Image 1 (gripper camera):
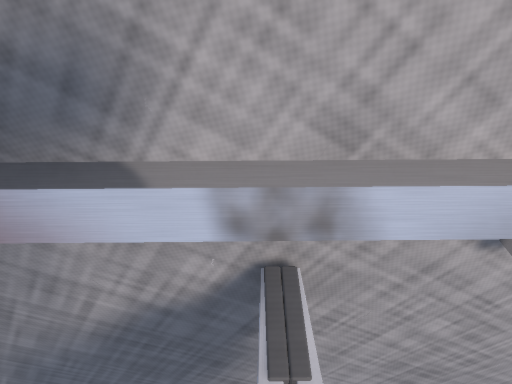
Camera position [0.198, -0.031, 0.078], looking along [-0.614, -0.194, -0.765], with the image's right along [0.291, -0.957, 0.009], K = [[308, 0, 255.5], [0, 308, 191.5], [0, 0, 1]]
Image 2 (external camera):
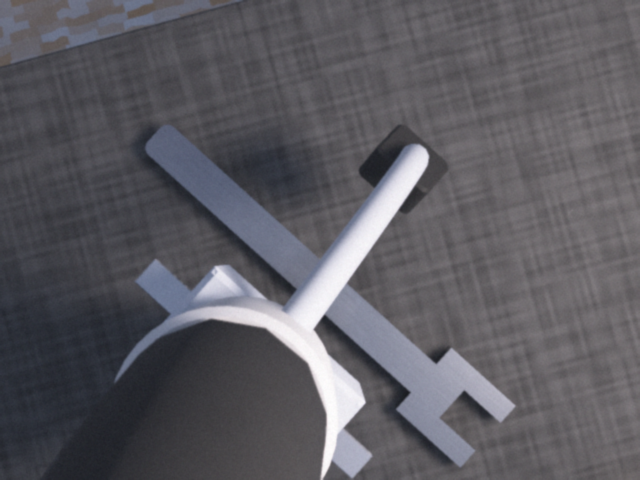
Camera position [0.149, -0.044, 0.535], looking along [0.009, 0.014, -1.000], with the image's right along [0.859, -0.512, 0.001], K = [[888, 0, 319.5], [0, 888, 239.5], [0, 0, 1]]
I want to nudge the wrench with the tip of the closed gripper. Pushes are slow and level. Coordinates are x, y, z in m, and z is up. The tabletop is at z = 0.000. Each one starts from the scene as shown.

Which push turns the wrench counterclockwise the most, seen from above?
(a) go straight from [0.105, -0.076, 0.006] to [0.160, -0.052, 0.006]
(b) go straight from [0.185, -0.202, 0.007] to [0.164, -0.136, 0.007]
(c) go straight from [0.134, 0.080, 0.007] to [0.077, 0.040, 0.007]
(c)

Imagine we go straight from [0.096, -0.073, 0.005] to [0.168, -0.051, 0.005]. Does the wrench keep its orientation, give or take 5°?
No

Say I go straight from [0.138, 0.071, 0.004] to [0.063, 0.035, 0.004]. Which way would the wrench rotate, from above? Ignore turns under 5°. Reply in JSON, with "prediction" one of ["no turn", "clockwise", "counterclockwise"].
{"prediction": "counterclockwise"}

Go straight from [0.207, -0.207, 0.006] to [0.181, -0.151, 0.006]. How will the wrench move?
It slides along with almost no turn.

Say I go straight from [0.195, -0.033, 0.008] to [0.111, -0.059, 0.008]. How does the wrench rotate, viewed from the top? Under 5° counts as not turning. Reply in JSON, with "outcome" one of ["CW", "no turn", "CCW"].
{"outcome": "CCW"}

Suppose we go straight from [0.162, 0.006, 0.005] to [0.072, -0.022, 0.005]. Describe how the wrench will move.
It slides, and turns counterclockwise by about 30° (seen from above).

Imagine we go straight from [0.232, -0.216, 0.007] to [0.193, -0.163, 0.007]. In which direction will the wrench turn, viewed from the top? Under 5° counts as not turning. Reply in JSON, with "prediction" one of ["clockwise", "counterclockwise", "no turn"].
{"prediction": "no turn"}
